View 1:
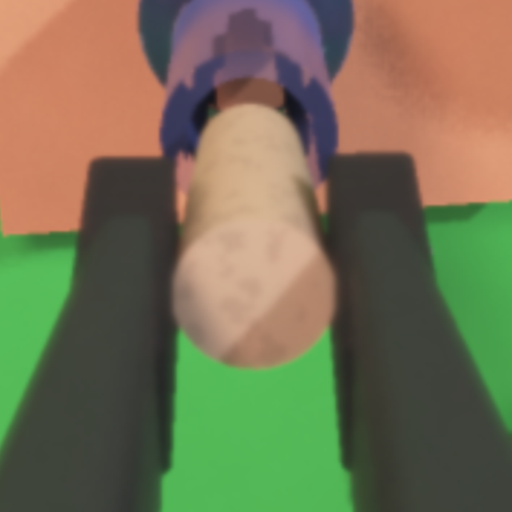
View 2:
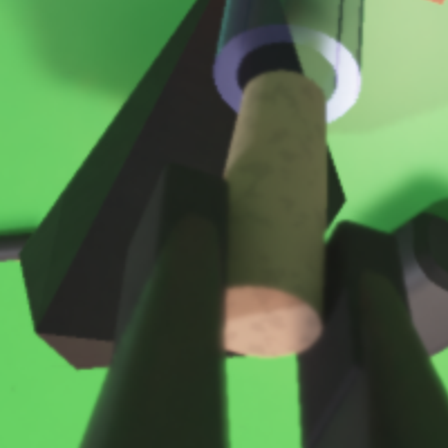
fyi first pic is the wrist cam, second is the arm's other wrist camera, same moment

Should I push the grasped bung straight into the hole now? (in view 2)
Yes. It's lined up and straight, so guide it straight in.
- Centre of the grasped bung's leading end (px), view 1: (249, 153)
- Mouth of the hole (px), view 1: (249, 136)
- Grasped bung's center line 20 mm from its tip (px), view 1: (252, 237)
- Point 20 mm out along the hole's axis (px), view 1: (251, 215)
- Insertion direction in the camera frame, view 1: [-0.01, -0.24, 0.97]
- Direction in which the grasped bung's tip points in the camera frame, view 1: [-0.01, -0.24, 0.97]
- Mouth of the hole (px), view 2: (286, 79)
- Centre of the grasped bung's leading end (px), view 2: (284, 101)
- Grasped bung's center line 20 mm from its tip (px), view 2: (268, 235)
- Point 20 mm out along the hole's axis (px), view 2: (271, 208)
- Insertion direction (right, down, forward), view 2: [0.10, -0.70, 0.71]
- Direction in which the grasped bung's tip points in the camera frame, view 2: [0.10, -0.70, 0.71]
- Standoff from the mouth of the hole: 4 mm
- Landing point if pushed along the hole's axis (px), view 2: (287, 77)
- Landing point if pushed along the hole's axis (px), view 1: (249, 139)
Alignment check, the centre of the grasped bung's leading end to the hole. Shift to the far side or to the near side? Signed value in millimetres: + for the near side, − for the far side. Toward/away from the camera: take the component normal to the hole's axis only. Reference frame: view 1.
0
